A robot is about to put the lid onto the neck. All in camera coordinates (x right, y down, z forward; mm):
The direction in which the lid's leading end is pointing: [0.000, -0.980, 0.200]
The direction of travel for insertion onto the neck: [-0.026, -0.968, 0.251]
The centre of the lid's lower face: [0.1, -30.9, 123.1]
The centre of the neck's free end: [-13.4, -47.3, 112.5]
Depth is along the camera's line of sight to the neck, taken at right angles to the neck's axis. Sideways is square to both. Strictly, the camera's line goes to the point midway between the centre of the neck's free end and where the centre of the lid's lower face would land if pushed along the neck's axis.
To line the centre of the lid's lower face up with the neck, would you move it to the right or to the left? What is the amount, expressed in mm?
Left, 13.8 mm
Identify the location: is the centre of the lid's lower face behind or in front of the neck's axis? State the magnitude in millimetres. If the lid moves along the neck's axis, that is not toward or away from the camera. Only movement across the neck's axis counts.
Behind, 13.8 mm
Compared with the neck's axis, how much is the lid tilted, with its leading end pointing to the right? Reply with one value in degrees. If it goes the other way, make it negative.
1
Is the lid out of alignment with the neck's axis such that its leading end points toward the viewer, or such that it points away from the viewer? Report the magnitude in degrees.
Toward, 3°
